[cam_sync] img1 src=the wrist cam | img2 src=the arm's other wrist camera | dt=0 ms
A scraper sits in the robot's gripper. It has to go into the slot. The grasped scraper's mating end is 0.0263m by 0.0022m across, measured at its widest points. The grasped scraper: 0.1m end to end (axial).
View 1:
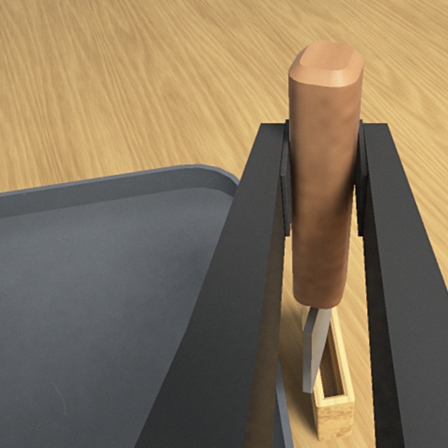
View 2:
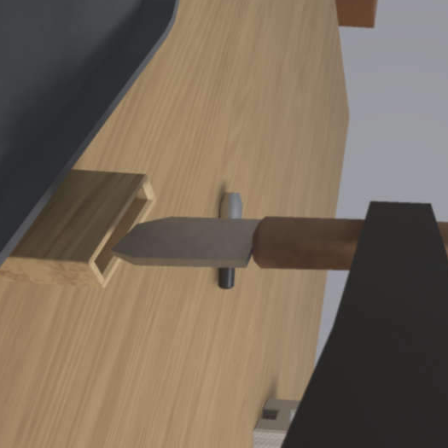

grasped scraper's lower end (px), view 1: (317, 364)
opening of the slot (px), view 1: (325, 346)
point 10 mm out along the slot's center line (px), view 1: (325, 331)
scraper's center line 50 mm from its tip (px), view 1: (321, 249)
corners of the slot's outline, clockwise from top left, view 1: (309, 305), (327, 303), (344, 393), (324, 396)
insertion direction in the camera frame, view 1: [0.00, 0.72, 0.70]
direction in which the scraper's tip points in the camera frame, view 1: [-0.02, 0.78, 0.62]
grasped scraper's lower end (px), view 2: (124, 238)
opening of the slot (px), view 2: (126, 227)
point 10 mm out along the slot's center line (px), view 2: (160, 230)
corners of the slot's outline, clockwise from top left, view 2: (145, 185), (150, 199), (105, 275), (96, 260)
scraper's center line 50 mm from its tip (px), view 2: (308, 243)
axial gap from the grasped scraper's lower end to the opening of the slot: 3.9 mm
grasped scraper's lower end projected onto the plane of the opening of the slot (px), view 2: (110, 237)
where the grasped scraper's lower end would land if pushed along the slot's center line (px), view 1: (317, 370)
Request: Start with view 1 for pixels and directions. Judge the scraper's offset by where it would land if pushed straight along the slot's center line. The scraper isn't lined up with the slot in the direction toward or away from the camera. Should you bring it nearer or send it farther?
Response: Farther
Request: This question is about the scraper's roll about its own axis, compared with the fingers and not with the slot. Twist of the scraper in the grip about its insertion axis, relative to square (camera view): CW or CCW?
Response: CW
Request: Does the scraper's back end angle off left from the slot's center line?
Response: no
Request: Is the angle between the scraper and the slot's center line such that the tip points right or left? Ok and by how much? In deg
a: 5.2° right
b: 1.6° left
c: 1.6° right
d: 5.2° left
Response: b
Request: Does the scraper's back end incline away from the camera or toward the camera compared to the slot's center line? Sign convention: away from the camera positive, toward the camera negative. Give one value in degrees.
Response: 5.8
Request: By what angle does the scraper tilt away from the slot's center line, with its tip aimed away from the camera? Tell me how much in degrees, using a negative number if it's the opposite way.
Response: -5.8
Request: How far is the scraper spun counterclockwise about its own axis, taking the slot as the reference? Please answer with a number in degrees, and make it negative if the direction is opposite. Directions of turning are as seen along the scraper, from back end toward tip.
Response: -22.2
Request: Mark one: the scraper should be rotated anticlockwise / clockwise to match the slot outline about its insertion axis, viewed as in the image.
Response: anticlockwise
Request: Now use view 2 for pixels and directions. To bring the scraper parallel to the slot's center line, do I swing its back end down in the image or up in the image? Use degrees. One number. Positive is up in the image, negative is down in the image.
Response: -2.5
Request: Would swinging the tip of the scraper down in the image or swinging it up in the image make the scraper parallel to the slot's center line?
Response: up
